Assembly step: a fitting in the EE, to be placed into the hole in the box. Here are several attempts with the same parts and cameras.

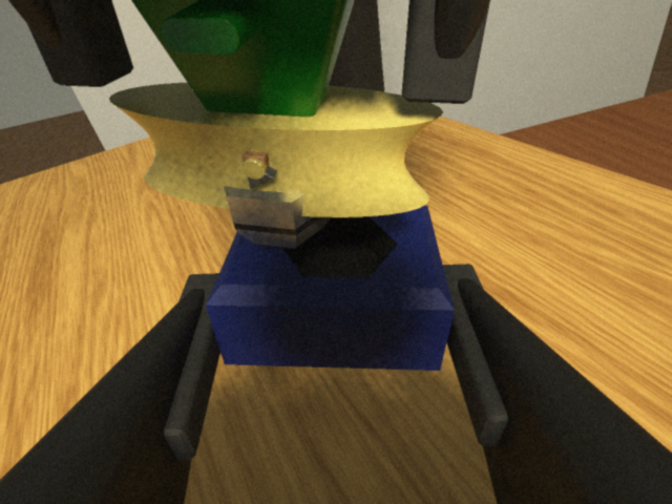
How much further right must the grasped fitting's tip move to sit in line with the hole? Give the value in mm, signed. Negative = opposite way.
8
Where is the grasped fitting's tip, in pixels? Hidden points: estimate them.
(285, 222)
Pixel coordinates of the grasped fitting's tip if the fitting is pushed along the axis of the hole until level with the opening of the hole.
(287, 246)

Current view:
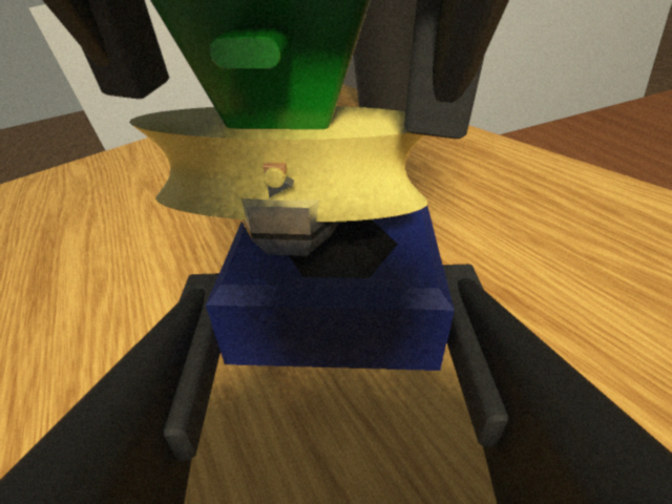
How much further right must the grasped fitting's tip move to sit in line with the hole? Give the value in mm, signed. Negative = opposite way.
7
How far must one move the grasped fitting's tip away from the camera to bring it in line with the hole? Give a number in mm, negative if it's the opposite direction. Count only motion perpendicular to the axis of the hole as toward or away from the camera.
-2
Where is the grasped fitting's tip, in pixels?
(292, 234)
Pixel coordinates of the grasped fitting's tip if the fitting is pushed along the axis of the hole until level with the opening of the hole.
(293, 239)

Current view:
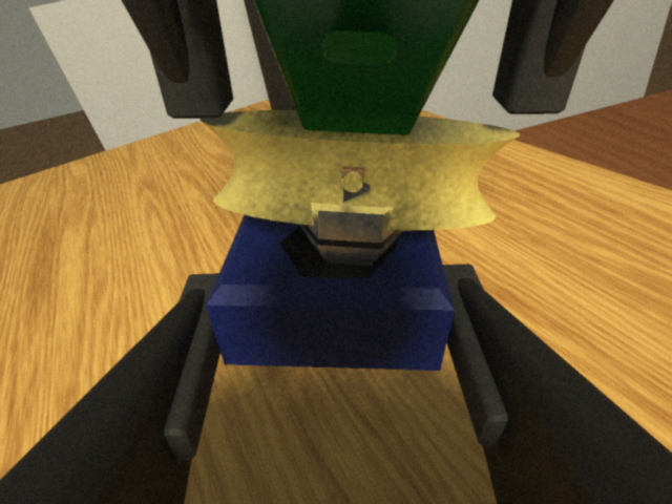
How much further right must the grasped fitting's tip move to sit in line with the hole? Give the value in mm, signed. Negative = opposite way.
-2
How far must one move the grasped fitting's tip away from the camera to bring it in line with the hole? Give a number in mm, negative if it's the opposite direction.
1
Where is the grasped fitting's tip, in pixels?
(350, 244)
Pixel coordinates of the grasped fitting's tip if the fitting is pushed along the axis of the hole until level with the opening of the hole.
(350, 247)

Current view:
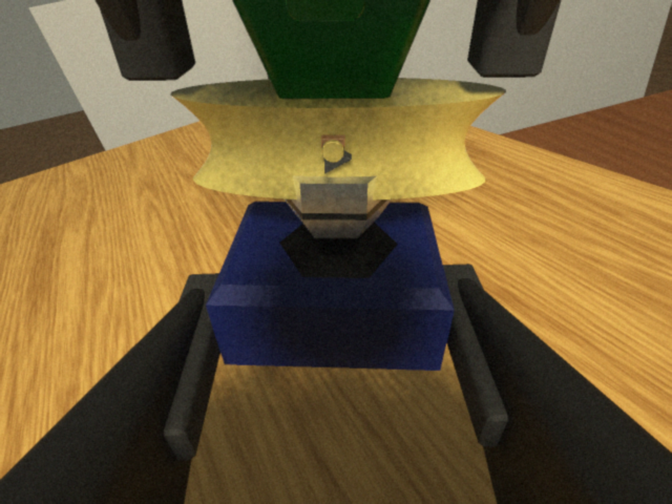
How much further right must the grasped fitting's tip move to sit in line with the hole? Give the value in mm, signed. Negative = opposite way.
0
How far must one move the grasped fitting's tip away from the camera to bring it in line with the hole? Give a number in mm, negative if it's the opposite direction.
0
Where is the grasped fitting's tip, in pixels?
(337, 217)
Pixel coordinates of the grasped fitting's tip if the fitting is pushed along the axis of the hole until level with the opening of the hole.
(338, 243)

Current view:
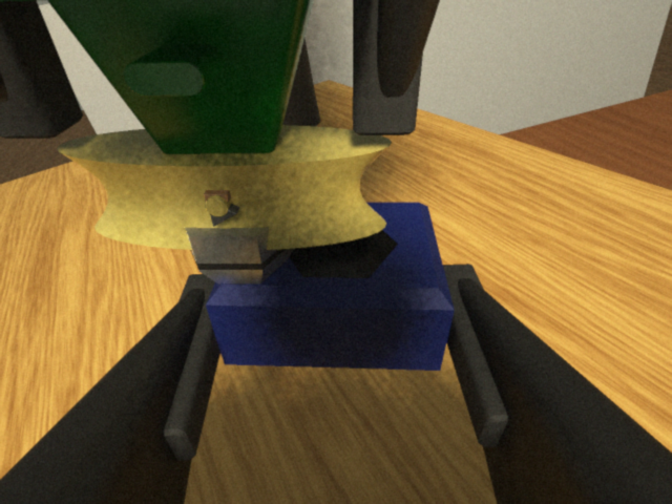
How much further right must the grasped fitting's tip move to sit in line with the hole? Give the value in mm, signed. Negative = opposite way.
15
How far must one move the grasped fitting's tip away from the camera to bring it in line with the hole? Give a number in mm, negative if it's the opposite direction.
2
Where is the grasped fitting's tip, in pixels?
(247, 260)
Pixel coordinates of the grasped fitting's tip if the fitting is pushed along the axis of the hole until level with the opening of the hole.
(247, 261)
